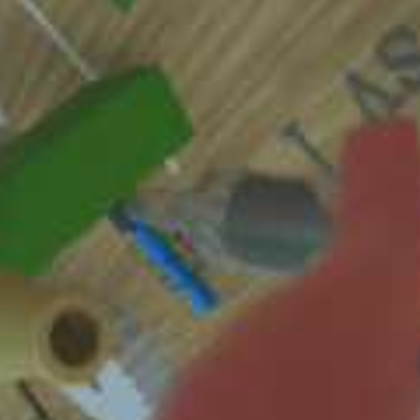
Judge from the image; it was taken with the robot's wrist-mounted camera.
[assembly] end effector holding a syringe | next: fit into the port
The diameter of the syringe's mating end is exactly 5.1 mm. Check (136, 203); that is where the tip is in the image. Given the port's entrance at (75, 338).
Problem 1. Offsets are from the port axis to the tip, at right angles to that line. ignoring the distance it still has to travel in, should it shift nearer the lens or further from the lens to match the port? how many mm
nearer the lens, 1.2 mm

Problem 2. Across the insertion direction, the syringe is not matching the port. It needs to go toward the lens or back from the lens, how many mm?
Toward the lens, 1.2 mm.
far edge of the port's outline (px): (100, 337)
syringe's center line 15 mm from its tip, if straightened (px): (217, 199)

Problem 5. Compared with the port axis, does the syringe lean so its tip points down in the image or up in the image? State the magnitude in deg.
up, 7°
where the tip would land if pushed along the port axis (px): (87, 206)

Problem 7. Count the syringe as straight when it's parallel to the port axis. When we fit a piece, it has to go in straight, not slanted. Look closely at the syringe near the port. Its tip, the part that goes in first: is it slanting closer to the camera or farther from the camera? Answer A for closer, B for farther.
A

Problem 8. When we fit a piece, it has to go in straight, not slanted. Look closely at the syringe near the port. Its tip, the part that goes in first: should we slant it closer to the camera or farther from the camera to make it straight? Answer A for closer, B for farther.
B
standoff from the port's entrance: 10.9 mm
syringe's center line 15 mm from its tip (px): (229, 216)
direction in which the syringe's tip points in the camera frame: [-0.90, -0.10, 0.43]
